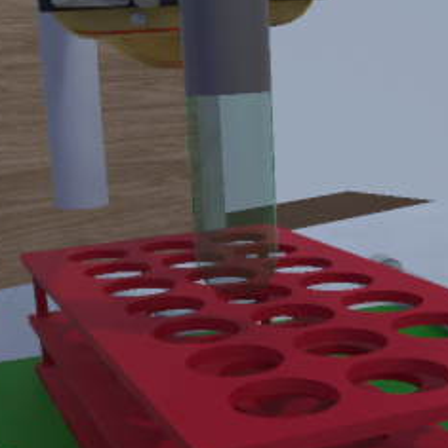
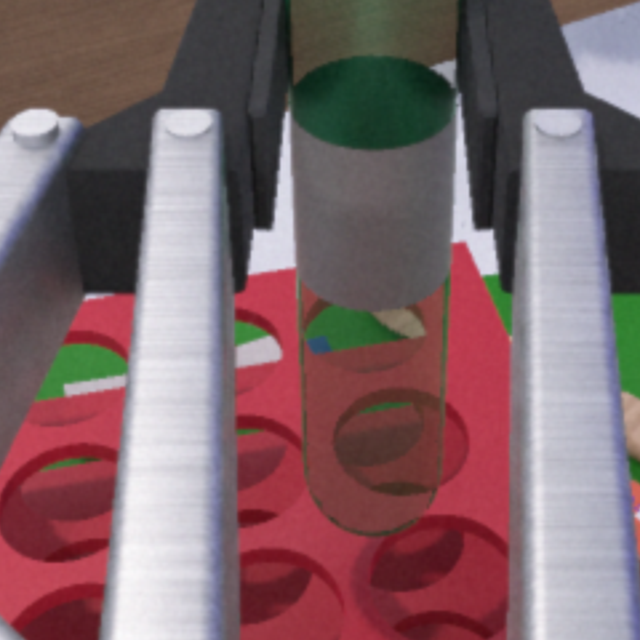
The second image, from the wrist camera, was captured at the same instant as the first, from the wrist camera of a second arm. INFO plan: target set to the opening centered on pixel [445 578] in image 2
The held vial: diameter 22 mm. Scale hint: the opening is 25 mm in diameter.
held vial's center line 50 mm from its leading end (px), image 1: (229, 105)
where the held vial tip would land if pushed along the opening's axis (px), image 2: (373, 550)
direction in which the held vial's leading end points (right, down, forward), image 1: [0.05, 0.95, 0.31]
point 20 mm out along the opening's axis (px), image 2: (449, 495)
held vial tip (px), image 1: (238, 294)

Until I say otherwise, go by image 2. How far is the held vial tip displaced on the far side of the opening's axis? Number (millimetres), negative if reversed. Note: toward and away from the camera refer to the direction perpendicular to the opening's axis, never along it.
5
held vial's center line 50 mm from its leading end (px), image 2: (373, 273)
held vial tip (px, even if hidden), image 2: (373, 508)
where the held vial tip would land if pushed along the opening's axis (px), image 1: (240, 331)
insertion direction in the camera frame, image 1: [0.05, 0.95, 0.31]
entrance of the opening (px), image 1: (196, 330)
